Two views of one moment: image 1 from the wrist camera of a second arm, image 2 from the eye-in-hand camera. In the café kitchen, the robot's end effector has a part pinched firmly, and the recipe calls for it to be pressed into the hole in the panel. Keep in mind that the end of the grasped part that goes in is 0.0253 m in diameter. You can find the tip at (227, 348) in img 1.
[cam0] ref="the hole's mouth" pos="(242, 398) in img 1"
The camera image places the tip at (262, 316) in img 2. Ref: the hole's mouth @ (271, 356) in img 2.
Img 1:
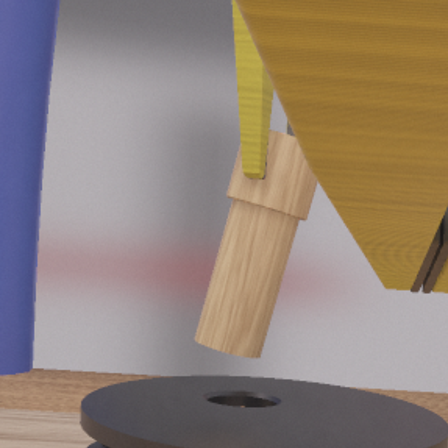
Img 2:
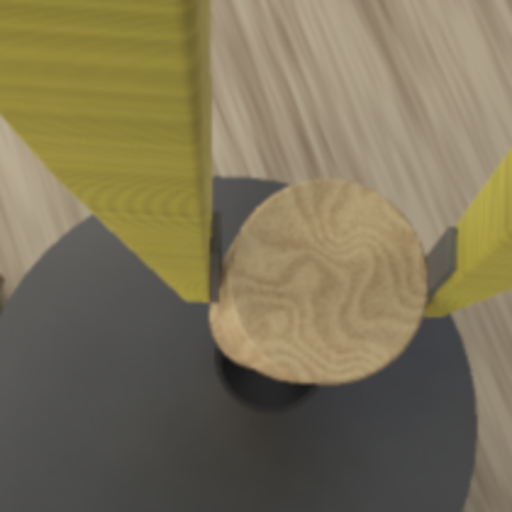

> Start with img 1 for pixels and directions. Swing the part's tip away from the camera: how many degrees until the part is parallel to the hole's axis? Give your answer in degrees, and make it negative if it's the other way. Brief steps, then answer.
If it were straight, the part would be seen about 82° from end-on
It's seen about 82° from end-on
Its upper end leans 82 - 82 = 0°
So: 0
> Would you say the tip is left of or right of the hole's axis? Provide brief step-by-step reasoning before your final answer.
Tip at (227, 348), hole at (242, 398)
Gap along the axis ≈ 19.2 mm
Pushed straight in, it lands at (224, 398)
Its miss has a component of 18.1 px left
Scale that way ≈ 2.66 px/mm
Offset = 18.1 / 2.66 = 6.8 mm
So: left
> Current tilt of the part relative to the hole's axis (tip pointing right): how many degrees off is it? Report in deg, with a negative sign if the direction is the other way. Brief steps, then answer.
Tip at (227, 348)
50 mm back along its center line: (264, 217)
If it were straight, that would be at (236, 212)
The difference has a component of 27.6 px right
At about 2.76 px/mm, that's 27.6 / 2.76 = 10.0 mm
Its upper end leans asin(10.0 / 50) = 12° that way, so its tip points left
So: -12
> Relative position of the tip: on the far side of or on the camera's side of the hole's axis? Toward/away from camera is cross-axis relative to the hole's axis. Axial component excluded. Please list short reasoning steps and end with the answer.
Img 1: tip at (227, 348), hole at (242, 398)
Img 2: tip at (262, 316), hole at (271, 356)
Let g be the gap along the axis, d the offset away from img 1's camera, and s the offset to the right in img 1
s ≈ -6.8 mm
In img 1 it looks 18.5 mm out along the axis: 0.98 g + 0.2 d = 18.5
In img 2 it looks -5.1 mm across the axis (right is positive): 0.78 d + 0.63 s = -5.1
Solving: g = 19.1 mm, d = -1.0 mm
So: camera's side
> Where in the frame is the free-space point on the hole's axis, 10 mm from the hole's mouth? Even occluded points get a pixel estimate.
(244, 372)
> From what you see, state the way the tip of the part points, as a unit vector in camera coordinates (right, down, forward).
[-0.29, 0.95, 0.13]
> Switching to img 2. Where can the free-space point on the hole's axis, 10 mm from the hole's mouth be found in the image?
(273, 348)
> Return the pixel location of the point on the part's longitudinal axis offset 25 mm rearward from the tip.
(277, 308)
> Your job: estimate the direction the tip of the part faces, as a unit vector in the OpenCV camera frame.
[-0.11, -0.02, 0.99]
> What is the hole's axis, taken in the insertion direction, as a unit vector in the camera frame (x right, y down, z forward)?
[-0.03, 0.17, 0.99]
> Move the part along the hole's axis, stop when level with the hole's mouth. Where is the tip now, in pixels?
(258, 334)
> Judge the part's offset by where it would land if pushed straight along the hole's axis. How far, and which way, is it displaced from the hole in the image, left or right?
3.5 mm left
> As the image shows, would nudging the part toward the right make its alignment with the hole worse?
No
